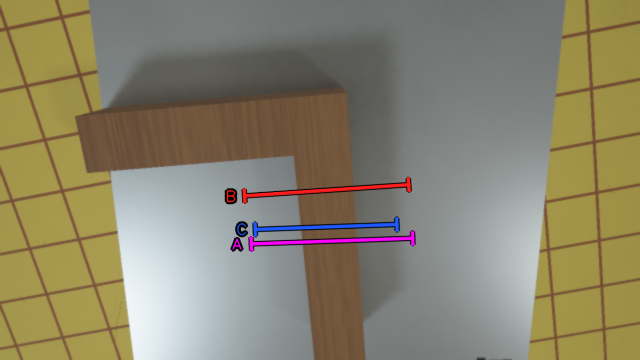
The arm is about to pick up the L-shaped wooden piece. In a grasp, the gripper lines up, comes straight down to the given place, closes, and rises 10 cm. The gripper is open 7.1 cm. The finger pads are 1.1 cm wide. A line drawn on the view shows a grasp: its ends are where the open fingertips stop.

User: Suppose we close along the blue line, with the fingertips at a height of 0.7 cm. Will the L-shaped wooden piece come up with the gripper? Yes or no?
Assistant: Yes
